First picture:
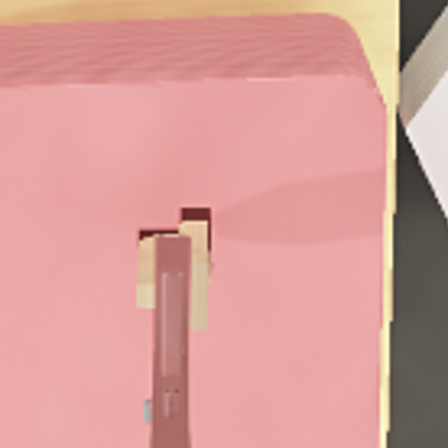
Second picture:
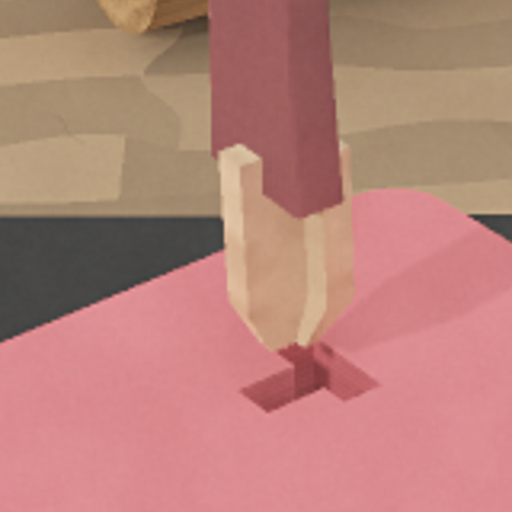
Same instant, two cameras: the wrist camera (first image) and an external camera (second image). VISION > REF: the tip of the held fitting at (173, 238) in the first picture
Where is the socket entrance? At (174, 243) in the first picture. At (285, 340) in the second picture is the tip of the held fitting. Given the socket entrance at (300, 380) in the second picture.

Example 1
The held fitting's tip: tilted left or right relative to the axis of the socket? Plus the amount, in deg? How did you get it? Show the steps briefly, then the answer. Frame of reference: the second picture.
Tip at (285, 340)
20 mm back along its center line: (273, 117)
If it were straight, that would be at (273, 117)
The difference has a component of 0.0 px right
At about 13.41 px/mm, that's 0.0 / 13.41 = 0.0 mm
Its tail end leans asin(0.0 / 20) = 0° that way
Answer: 0°
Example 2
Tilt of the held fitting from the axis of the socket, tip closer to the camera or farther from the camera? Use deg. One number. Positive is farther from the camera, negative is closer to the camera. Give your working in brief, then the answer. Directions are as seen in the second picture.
If it were straight, the held fitting would be seen about 57° from end-on
It's seen about 57° from end-on
Its tail end leans 57 - 57 = 0°
Answer: 0
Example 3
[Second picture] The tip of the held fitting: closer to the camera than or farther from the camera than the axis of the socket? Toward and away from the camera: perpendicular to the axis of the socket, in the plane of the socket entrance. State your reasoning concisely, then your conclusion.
The second picture: tip at (285, 340), socket at (300, 380)
The first picture: tip at (173, 238), socket at (174, 243)
Let g be the gap along the axis, d the offset away from the second picture's camera, and s the offset to the right in the second picture
s ≈ -1.1 mm
In the second picture it looks 3.2 mm out along the axis: 0.83 g + 0.56 d = 3.2
In the first picture it looks -0.6 mm out along the axis: 0.36 g - 0.79 d + 0.49 s = -0.6
Solving: g = 2.9 mm, d = 1.4 mm
Answer: Farther
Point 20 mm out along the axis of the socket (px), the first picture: (173, 307)
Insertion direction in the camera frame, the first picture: [0.01, -0.46, 0.89]
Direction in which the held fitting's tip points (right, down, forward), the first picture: [0.01, -0.46, 0.89]
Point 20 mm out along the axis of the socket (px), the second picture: (289, 159)
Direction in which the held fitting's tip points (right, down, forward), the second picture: [0.07, 0.79, 0.61]
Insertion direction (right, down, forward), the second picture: [0.07, 0.79, 0.61]
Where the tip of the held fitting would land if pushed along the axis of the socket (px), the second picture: (286, 371)
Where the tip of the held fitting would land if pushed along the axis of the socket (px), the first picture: (173, 230)
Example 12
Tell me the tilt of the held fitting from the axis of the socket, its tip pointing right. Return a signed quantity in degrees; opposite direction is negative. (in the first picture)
0
